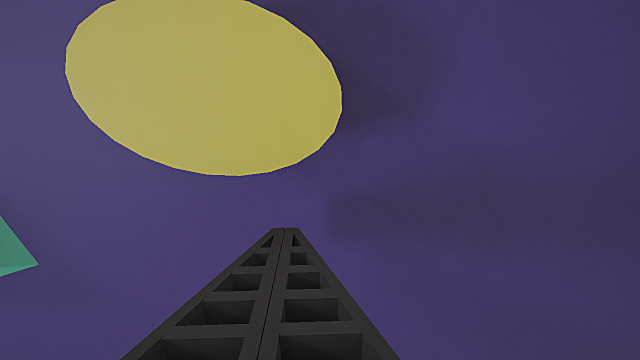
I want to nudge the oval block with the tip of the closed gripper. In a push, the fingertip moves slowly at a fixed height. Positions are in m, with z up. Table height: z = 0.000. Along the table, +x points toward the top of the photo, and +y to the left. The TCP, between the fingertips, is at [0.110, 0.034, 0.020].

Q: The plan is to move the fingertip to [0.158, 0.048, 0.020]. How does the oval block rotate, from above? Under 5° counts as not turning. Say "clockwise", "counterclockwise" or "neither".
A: neither

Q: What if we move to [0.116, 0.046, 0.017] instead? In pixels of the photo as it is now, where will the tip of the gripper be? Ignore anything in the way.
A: [255, 230]
